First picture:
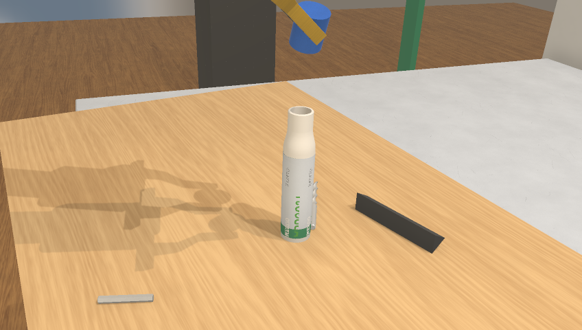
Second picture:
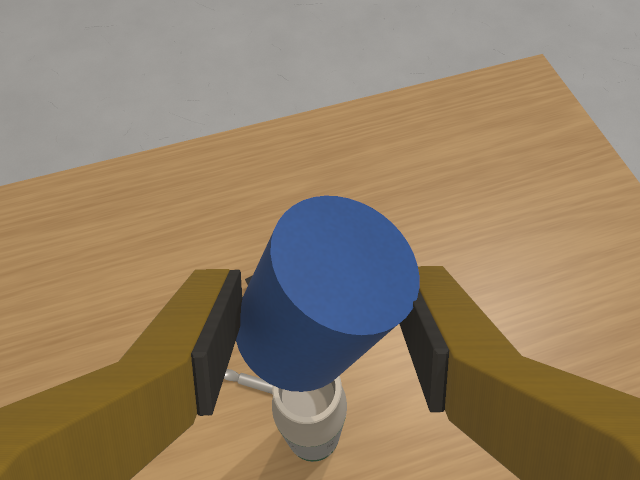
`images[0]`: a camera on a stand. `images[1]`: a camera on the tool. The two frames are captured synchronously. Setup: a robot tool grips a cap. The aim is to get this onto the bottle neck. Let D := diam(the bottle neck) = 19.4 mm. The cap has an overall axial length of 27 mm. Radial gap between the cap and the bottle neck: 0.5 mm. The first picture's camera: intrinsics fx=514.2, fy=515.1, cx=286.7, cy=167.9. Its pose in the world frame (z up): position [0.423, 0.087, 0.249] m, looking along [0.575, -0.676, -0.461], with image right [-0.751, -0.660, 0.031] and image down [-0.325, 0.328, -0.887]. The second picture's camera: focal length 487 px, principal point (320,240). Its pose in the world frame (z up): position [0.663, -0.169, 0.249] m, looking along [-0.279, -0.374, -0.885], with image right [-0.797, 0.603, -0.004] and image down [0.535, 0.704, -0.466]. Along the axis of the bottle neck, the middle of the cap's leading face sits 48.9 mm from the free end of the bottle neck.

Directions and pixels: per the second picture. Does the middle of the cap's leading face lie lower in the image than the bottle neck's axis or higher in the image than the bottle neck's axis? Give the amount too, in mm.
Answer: Higher, 1.0 mm
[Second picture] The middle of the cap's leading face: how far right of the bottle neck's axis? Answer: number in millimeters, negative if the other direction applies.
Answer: -0.9
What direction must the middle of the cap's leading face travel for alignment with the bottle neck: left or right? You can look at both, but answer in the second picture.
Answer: Right
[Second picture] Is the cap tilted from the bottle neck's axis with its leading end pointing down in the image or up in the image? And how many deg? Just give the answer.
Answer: Down, 6°
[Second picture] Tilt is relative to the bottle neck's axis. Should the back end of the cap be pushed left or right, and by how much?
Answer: Left, 19°
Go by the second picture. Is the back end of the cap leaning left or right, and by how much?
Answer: Right, 19°
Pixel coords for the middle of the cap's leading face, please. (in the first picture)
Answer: (305,44)
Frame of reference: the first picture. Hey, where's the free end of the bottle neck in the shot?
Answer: (301,110)
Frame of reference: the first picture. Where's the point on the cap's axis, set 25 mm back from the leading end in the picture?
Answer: (313,12)
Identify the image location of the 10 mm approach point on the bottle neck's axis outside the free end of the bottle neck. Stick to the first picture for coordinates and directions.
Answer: (301,97)
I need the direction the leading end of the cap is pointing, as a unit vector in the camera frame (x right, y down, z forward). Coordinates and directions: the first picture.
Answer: [-0.20, 0.69, 0.70]
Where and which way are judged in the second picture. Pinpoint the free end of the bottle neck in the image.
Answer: (306,386)
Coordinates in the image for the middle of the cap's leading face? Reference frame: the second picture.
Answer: (295,330)
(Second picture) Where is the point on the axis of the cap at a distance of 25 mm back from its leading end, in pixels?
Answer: (343,265)
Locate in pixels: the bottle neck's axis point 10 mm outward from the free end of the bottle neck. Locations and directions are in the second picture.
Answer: (305,379)
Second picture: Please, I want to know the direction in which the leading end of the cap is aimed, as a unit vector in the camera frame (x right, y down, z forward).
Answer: [-0.33, 0.53, 0.78]
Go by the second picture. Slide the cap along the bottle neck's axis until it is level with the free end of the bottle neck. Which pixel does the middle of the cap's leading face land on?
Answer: (303,383)
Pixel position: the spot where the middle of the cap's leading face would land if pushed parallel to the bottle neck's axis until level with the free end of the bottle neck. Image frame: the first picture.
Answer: (302,110)
